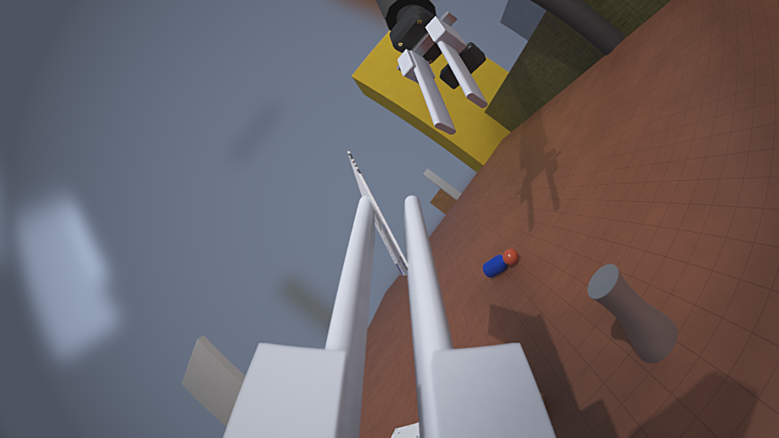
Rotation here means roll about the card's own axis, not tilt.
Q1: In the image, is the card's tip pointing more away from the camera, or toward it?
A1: Away
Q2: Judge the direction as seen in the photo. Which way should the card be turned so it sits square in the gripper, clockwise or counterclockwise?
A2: Clockwise
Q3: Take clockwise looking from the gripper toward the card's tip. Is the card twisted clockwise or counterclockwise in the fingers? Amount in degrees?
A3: Counterclockwise, 27°
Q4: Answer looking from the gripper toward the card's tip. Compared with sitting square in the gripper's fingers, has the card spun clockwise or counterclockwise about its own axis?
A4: Counterclockwise
